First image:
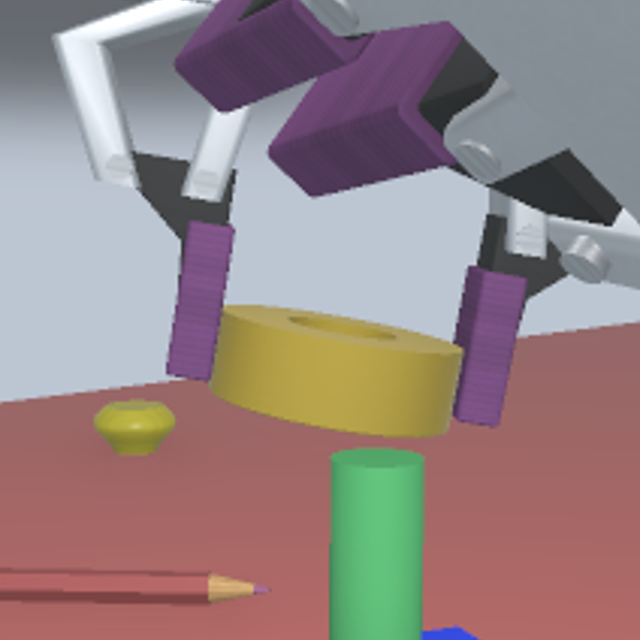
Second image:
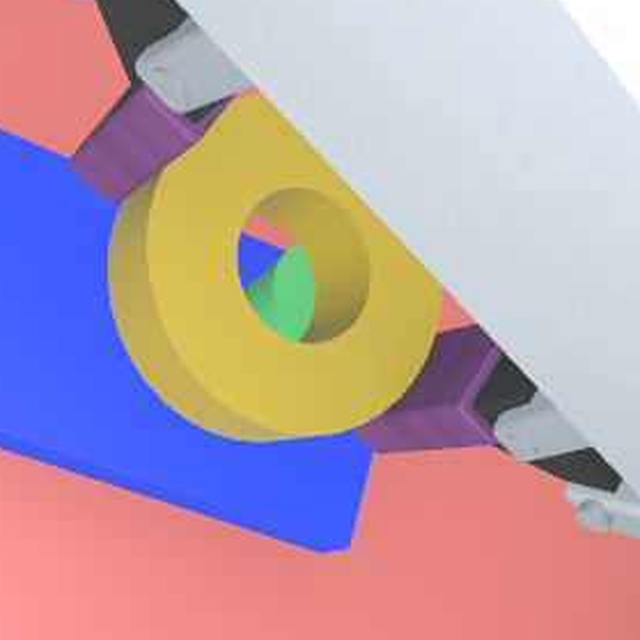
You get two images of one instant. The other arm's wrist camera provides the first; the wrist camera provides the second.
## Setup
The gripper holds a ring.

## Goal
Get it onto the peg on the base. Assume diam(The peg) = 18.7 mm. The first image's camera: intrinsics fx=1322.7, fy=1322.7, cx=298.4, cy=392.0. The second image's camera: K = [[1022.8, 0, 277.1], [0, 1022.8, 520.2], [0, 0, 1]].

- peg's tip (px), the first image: (377, 457)
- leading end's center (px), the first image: (328, 407)
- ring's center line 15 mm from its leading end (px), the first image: (342, 328)
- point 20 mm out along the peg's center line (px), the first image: (378, 357)
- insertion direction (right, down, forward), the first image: [0.00, 0.99, 0.16]
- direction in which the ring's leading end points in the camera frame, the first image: [-0.17, 0.97, 0.16]
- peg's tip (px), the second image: (326, 292)
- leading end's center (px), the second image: (254, 287)
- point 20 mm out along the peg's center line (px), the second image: (381, 251)
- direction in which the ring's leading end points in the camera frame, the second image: [-0.47, -0.01, 0.88]
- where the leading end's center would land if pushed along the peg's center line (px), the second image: (228, 311)
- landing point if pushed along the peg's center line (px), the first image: (327, 473)
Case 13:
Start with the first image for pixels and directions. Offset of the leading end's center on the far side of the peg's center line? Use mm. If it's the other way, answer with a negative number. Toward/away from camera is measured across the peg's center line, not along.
-15
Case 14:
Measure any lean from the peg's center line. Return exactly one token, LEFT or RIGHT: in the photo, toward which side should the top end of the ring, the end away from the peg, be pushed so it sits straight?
LEFT
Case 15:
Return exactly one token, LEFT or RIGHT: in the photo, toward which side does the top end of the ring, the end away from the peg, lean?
RIGHT
